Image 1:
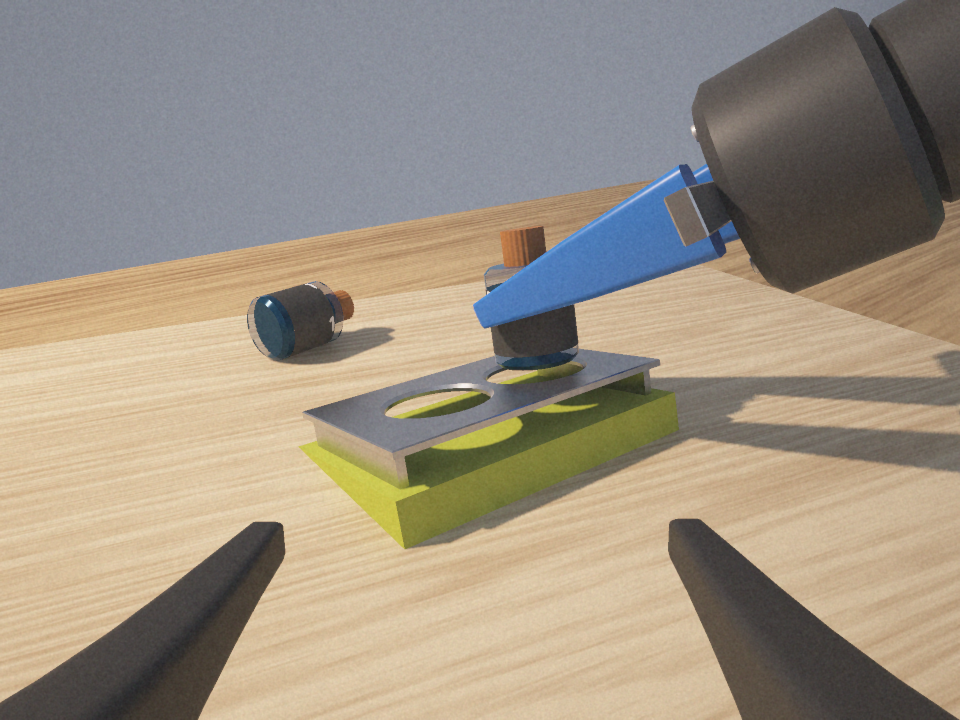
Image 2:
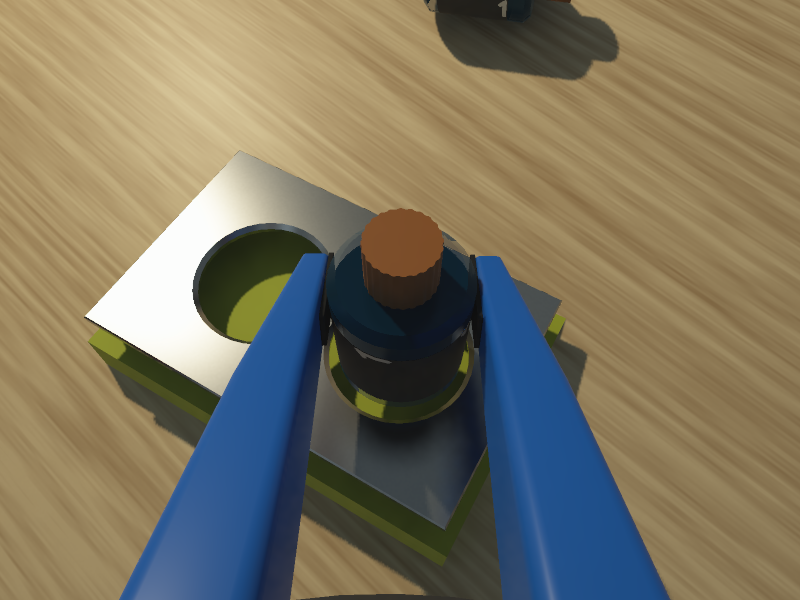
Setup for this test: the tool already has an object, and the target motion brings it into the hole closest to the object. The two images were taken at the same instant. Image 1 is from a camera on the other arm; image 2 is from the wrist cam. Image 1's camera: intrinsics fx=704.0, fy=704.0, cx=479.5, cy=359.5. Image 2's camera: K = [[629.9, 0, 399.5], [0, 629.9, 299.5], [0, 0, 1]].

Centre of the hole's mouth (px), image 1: [534, 369]
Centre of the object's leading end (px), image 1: [537, 360]
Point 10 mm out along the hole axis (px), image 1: [530, 342]
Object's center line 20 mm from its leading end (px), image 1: [531, 306]
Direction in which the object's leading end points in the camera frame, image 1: [0.14, 0.97, 0.22]
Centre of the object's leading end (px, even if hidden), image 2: [400, 351]
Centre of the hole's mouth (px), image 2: [398, 350]
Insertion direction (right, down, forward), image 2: [-0.01, 0.49, 0.87]
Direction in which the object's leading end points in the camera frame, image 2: [-0.01, 0.49, 0.87]
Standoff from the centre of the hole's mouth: 3.0 mm
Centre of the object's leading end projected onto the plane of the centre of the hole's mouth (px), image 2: [400, 356]
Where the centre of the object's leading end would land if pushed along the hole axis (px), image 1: [538, 368]
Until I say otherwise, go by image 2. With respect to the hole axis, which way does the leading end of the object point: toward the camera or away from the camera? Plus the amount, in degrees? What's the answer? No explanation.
0 deg
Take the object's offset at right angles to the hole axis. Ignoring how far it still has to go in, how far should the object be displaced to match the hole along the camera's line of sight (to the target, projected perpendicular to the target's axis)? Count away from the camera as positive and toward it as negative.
+1.6 mm
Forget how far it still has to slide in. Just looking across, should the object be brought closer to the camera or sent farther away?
farther away
